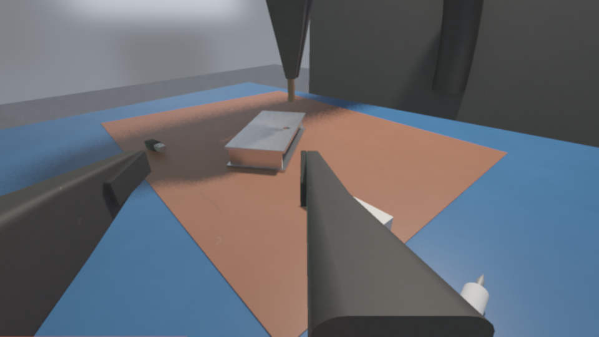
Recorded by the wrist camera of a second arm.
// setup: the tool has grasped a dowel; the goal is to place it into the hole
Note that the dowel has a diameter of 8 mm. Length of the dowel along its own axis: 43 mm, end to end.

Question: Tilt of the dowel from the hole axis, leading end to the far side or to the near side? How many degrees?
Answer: Hard to tell from this view: probably between 36° to the near side and 0°. I'd look again from closer, or from another side.
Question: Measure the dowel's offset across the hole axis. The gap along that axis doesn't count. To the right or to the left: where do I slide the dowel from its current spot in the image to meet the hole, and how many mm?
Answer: To the left, 6.7 mm
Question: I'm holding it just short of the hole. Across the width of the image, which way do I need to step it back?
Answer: To the left.
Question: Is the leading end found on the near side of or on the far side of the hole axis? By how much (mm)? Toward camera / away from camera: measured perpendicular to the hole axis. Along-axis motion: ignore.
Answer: Unclear from this view: somewhere between 9.0 mm to the near side and 6.0 mm to the far side. A closer look or another angle would help.
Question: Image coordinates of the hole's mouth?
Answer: (286, 128)
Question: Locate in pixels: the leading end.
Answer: (291, 101)
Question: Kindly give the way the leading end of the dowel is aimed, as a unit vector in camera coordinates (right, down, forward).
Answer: [0.01, 0.92, 0.38]
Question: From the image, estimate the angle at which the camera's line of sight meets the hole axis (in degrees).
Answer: 70
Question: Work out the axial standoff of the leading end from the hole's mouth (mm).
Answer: 31.7
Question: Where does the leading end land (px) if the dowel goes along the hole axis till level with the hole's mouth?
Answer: (292, 127)
